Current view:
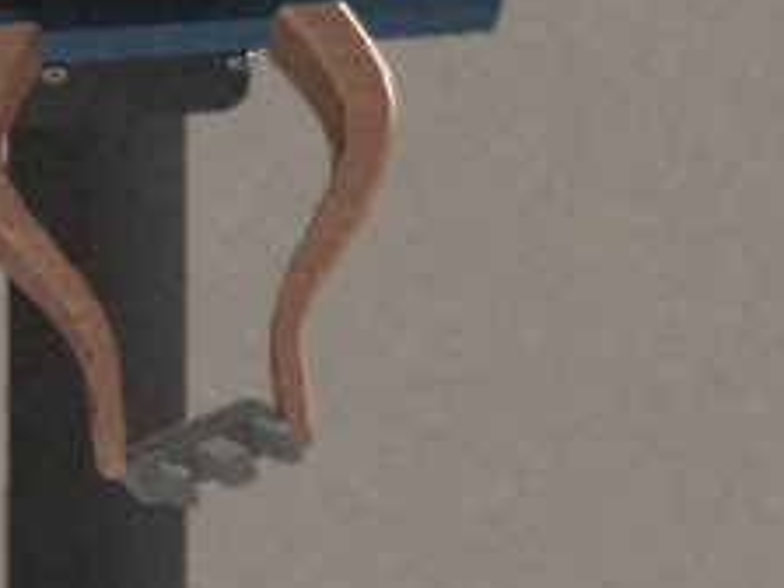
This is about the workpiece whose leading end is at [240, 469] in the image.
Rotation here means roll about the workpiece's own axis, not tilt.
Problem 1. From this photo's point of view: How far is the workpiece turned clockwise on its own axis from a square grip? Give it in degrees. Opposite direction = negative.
-18

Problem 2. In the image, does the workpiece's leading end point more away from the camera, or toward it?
Toward
